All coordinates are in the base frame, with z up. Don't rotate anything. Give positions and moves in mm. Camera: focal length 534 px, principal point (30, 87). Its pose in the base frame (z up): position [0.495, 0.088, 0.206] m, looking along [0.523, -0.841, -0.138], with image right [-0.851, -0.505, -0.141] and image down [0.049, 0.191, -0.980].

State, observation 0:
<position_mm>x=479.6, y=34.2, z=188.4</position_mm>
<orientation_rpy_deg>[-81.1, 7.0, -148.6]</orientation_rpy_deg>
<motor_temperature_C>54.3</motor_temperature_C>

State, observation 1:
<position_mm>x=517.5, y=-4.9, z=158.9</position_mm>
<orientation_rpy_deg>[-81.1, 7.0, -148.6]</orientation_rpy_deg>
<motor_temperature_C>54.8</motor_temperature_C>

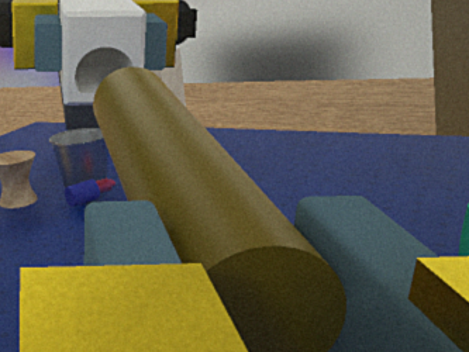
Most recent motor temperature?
54.8 C
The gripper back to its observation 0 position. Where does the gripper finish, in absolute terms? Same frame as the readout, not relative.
x=479.6, y=34.2, z=188.4
